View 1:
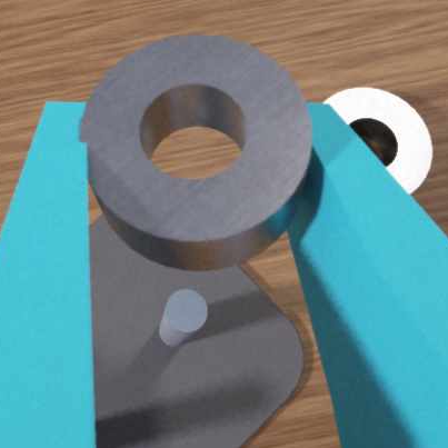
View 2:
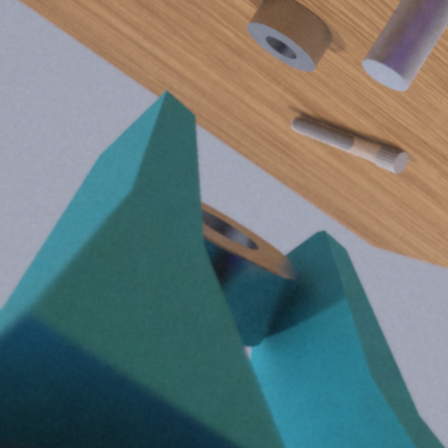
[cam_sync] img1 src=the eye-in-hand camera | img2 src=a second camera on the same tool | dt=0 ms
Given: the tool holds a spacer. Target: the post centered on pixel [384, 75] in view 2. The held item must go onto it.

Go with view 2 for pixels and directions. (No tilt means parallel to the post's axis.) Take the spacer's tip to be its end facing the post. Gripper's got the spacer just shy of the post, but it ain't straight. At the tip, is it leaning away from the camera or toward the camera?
Toward

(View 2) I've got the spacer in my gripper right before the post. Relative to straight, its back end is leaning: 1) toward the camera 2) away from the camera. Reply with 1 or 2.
2

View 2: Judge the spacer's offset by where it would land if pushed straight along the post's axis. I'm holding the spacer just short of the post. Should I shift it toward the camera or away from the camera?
I should shift it toward the camera.

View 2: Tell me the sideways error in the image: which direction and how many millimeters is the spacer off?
Left, 8.1 mm
